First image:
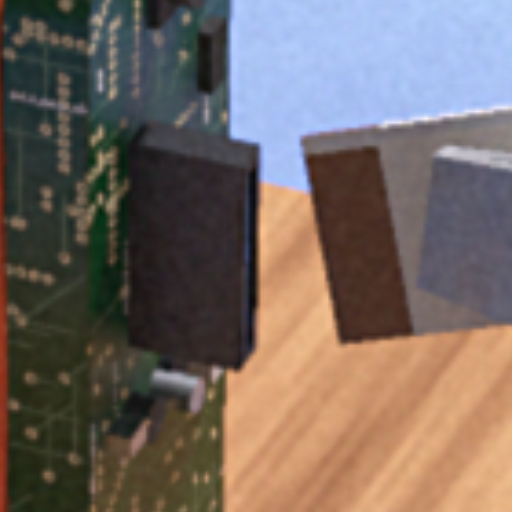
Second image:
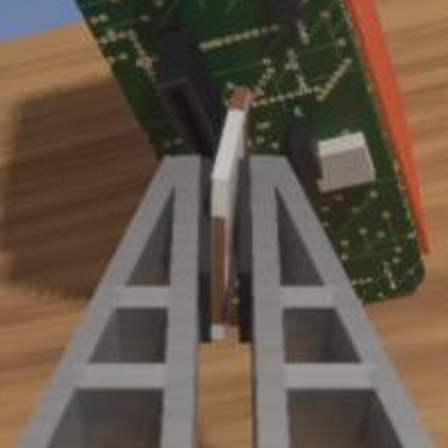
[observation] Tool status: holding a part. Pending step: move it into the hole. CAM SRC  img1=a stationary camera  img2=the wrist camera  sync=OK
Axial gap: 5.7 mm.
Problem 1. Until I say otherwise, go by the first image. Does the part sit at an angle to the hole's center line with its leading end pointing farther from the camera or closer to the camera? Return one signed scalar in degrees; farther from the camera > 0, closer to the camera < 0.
12
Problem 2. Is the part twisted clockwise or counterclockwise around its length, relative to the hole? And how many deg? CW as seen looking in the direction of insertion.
clockwise, 18°
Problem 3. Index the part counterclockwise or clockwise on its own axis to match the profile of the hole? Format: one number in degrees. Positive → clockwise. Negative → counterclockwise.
-18
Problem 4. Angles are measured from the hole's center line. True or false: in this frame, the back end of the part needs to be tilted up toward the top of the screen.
False
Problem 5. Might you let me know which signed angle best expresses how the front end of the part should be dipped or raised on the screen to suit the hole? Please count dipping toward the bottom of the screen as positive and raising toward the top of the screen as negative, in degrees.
-18°
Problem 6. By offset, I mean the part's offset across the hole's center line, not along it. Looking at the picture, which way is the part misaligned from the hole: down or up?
Up
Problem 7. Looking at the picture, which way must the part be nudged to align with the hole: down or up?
Down
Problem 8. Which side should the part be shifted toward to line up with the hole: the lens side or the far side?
the lens side
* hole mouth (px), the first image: (251, 260)
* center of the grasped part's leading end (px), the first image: (322, 239)
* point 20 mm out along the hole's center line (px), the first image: (419, 298)
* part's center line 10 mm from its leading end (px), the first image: (400, 229)
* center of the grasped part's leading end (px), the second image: (240, 158)
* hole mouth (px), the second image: (200, 143)
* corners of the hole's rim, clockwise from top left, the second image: (167, 91), (182, 87), (231, 191), (217, 194)
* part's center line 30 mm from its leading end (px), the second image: (220, 253)
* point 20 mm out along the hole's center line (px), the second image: (199, 238)
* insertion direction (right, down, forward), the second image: [-0.01, -0.70, 0.71]
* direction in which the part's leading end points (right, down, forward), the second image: [0.10, -0.41, 0.91]
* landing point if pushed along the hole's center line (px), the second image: (240, 133)
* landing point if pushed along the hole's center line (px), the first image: (275, 229)
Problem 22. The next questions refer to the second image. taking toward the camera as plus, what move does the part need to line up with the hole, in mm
-2.3 mm
